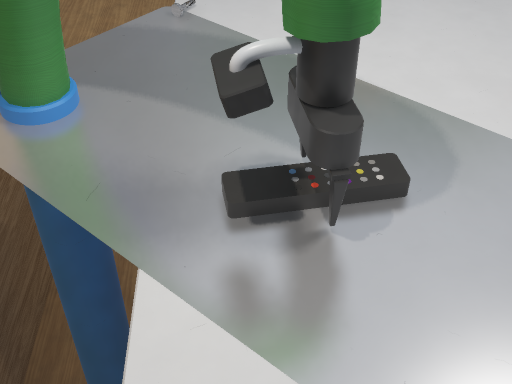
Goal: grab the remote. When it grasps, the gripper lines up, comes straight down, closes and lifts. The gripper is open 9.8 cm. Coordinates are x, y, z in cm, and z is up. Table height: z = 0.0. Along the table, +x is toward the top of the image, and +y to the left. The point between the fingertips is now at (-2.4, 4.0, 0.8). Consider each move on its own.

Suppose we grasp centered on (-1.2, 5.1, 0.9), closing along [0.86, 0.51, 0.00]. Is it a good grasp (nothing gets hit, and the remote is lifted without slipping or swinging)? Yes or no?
Yes

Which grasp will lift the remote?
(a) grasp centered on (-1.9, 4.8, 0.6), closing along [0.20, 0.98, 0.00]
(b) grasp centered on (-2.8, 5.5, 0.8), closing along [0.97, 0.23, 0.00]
(b)

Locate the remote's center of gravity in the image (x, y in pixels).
(315, 184)

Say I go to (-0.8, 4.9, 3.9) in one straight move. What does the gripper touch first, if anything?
Nothing

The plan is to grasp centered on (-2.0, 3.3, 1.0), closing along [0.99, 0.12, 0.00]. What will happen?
It's held firmly, and lifts cleanly.

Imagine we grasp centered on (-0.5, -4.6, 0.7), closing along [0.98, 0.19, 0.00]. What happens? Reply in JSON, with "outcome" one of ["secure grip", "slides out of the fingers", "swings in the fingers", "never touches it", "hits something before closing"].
{"outcome": "slides out of the fingers"}
